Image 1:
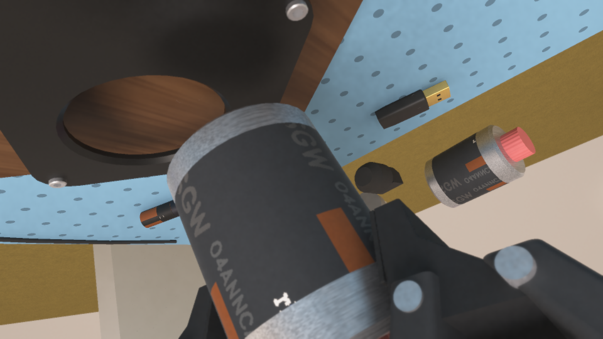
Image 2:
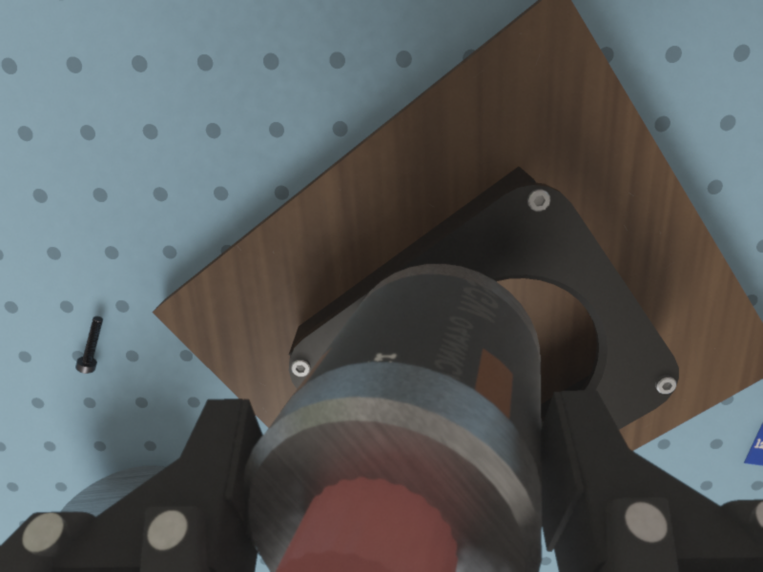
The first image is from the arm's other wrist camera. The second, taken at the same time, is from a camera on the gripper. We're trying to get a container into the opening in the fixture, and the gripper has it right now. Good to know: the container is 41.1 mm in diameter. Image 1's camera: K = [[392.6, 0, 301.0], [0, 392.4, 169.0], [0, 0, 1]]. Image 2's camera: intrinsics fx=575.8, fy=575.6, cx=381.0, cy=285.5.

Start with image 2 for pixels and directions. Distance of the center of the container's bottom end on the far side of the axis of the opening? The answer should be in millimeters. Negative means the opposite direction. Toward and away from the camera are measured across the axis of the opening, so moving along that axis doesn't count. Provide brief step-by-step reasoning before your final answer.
Image 2: leading end at (442, 350), opening at (514, 360)
Image 1: leading end at (241, 154), opening at (151, 127)
Let g be the gap along the axis, d the offset away from image 2's camera, and s the offset to the right in image 2
s ≈ -15.2 mm
In image 2 it looks -7.3 mm out along the axis: 0.52 g + 0.85 d + 0.08 s = -7.3
In image 1 it looks 9.6 mm out along the axis: 0.85 g - 0.2 d + 0.49 s = 9.6
Solving: g = 16.1 mm, d = -17.0 mm
Answer: -17.0

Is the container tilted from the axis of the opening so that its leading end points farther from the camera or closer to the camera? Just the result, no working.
farther

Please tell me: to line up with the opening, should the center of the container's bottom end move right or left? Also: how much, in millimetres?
15.2 mm right

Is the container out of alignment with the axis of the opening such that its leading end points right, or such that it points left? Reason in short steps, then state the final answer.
Leading end at (442, 350)
50 mm back along its center line: (389, 510)
If it were straight, that would be at (472, 521)
The difference has a component of 76.0 px left
At about 7.12 px/mm, that's 76.0 / 7.12 = 10.7 mm
Its rear end leans asin(10.7 / 50) = 12° that way, so its leading end points right
Answer: right
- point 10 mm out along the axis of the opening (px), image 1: (156, 158)
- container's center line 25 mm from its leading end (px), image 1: (281, 231)
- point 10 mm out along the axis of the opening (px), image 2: (522, 381)
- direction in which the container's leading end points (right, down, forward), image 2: [0.24, -0.35, 0.91]
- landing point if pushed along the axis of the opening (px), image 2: (437, 319)
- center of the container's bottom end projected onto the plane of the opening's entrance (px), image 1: (228, 104)
